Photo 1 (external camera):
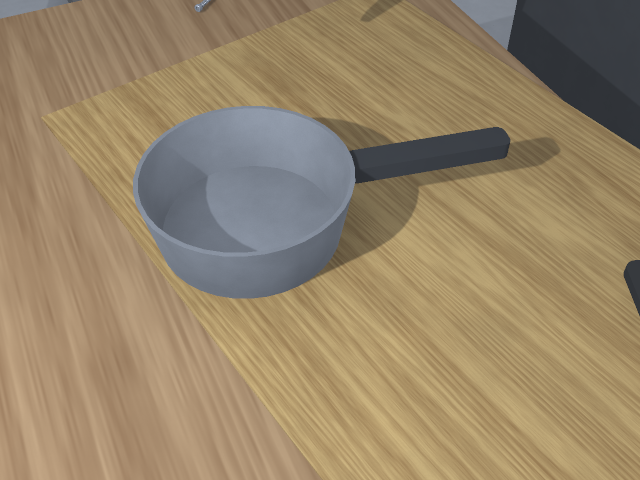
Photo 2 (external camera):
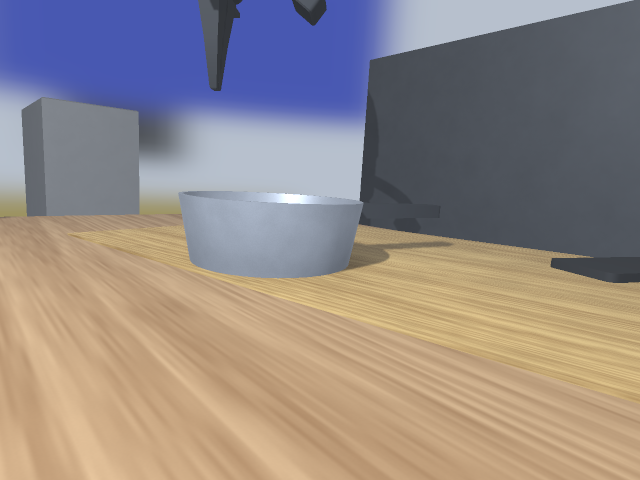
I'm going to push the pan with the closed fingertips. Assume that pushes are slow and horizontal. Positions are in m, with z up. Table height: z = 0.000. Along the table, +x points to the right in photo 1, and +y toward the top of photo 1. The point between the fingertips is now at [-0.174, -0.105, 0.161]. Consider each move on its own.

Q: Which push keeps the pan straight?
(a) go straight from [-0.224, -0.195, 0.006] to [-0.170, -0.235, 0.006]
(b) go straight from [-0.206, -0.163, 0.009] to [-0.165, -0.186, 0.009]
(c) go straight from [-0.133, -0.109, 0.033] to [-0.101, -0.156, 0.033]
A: (b)

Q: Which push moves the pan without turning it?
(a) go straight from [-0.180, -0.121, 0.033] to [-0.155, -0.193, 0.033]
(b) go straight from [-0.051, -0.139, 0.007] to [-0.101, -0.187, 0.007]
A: (b)

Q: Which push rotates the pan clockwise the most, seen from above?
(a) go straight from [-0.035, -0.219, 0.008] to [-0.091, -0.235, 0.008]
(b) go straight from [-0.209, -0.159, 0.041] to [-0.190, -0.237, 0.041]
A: (a)
